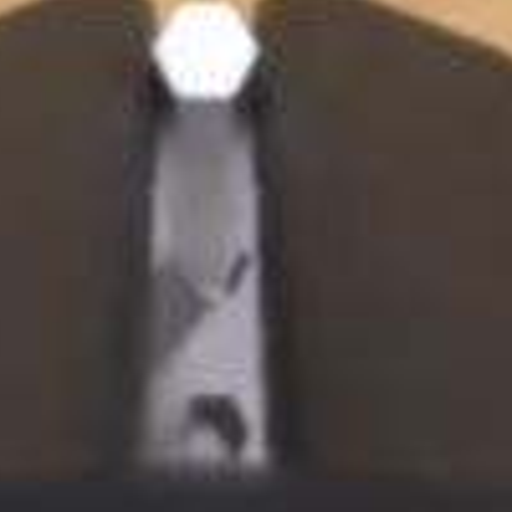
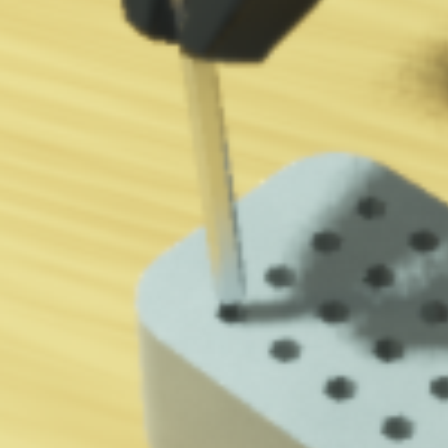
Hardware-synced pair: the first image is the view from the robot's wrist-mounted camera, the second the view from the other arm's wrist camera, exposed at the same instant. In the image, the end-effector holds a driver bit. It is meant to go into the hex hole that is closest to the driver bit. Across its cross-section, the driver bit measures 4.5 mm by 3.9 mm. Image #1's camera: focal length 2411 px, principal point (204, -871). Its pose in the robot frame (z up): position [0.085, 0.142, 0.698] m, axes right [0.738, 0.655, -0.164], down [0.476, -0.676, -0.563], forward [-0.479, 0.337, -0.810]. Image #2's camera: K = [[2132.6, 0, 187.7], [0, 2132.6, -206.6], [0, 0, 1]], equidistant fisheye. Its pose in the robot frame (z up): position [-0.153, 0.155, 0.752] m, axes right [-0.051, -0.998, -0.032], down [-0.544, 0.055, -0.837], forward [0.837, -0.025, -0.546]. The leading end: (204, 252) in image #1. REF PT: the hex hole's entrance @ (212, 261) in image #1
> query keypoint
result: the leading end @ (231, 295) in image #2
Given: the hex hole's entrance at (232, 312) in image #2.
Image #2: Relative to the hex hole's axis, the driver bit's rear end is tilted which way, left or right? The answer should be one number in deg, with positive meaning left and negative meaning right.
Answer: 5
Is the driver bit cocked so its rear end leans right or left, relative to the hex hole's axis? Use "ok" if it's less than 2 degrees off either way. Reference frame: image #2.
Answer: left
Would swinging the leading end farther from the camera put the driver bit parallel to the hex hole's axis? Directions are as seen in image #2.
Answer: yes
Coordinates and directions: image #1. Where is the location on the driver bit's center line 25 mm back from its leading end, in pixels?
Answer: (204, 182)
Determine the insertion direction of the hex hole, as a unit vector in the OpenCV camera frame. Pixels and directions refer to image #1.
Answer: [0.16, 0.56, 0.81]
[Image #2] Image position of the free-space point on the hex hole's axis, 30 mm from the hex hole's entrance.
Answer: (227, 152)
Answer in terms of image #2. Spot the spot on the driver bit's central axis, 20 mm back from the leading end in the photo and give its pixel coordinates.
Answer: (214, 176)
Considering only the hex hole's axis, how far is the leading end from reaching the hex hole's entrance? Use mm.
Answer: 3.3 mm
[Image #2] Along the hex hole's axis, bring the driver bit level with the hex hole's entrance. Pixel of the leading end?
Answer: (231, 312)
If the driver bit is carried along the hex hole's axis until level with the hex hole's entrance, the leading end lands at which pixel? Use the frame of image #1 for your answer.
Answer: (213, 261)
